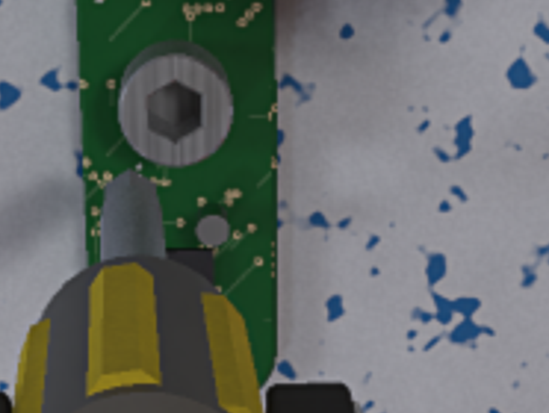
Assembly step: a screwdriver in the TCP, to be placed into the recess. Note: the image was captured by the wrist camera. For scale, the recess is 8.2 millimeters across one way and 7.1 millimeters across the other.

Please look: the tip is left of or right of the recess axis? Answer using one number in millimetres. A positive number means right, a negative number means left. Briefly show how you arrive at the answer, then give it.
Tip at (130, 197), recess at (175, 111)
Gap along the axis ≈ 11.0 mm
Pushed straight in, it lands at (131, 174)
Its miss has a component of 44.9 px left
Scale that way ≈ 7.44 px/mm
Offset = 44.9 / 7.44 = 6.0 mm
So: -6.0
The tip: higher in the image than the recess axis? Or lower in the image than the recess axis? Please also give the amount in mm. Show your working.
Tip at (130, 197), recess at (175, 111)
Gap along the axis ≈ 11.0 mm
Pushed straight in, it lands at (131, 174)
Its miss has a component of 62.8 px down in the image
Scale that way ≈ 7.28 px/mm
Offset = 62.8 / 7.28 = 8.6 mm
So: 8.6 mm lower
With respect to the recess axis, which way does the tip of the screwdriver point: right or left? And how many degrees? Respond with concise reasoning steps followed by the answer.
Tip at (130, 197)
50 mm back along its center line: (135, 305)
If it were straight, that would be at (127, 325)
The difference has a component of 8.8 px right
At about 9.42 px/mm, that's 8.8 / 9.42 = 0.9 mm
Its rear end leans asin(0.9 / 50) = 1° that way, so its tip points left
So: 1° left
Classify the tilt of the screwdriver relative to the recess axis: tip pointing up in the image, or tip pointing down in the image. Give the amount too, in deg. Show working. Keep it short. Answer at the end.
Tip at (130, 197)
50 mm back along its center line: (135, 305)
If it were straight, that would be at (127, 325)
The difference has a component of 19.1 px up in the image
At about 8.91 px/mm, that's 19.1 / 8.91 = 2.1 mm
Its rear end leans asin(2.1 / 50) = 2° that way, so its tip points down in the image
So: 2° down
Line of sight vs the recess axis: 13°
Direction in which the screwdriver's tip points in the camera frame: [-0.03, -0.34, 0.94]
